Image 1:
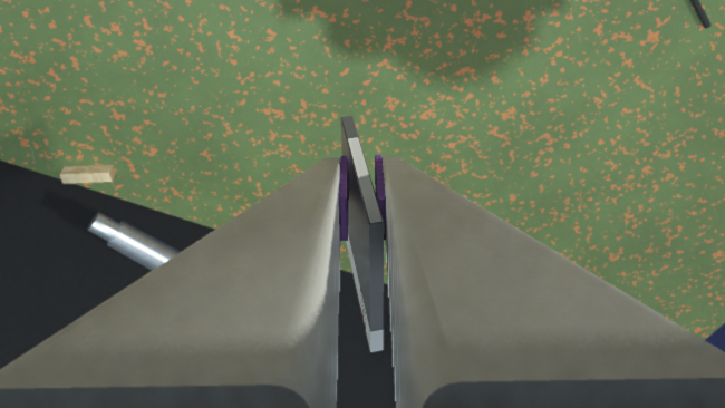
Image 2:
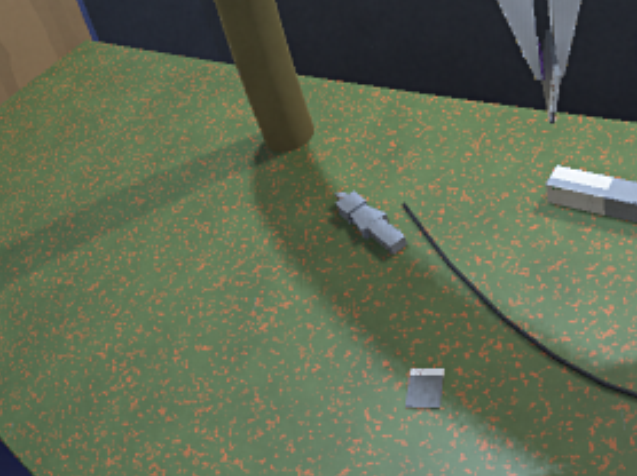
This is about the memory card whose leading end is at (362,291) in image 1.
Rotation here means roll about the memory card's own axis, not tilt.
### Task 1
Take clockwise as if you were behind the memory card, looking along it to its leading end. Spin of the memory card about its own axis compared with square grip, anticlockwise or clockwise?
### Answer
anticlockwise
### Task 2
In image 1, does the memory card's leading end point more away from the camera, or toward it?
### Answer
away
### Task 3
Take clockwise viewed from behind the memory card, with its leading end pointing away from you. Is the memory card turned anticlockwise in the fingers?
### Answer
yes
